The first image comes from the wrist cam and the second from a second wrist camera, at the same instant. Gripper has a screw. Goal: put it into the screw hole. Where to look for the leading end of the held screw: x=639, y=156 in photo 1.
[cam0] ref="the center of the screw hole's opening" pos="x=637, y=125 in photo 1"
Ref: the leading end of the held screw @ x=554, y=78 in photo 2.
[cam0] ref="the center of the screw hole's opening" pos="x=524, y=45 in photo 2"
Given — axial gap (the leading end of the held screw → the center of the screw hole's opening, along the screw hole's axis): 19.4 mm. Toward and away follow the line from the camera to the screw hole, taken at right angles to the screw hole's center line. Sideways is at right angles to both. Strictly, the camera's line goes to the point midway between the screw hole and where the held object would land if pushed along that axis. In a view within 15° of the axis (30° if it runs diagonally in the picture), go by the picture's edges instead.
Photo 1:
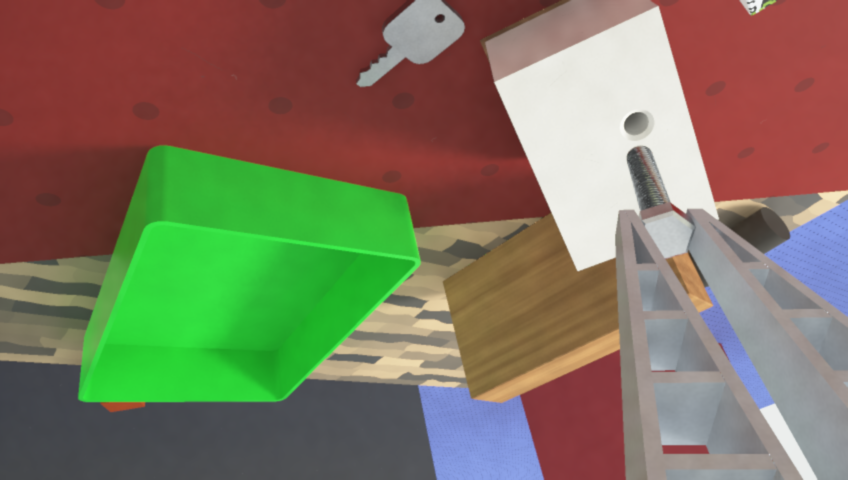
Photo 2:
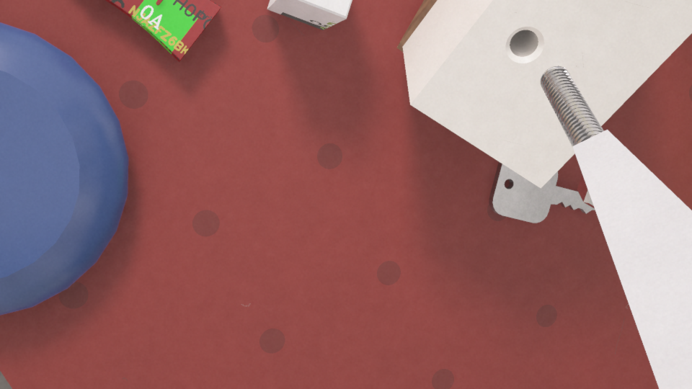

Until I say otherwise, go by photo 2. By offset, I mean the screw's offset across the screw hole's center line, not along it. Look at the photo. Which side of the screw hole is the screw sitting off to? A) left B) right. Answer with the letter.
B
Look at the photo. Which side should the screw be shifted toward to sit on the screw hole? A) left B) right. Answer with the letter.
A
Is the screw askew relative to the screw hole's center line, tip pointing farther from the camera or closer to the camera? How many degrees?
Closer, 8°
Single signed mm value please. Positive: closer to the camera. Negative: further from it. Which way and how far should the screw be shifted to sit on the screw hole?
4.3
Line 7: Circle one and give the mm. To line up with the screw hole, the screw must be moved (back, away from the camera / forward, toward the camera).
Forward, toward the camera, 4.3 mm
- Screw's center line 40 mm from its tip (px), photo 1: x=659, y=220
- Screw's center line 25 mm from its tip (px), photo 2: x=583, y=130
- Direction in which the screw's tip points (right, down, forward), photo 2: [-0.04, -0.63, 0.78]
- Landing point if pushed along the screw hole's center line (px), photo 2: x=538, y=52
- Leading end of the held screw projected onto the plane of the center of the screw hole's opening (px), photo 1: x=623, y=132
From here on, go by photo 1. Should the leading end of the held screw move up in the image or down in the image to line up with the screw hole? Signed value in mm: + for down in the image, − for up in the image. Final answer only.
-2.6
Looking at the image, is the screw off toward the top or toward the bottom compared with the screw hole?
It's off toward the bottom of the image.
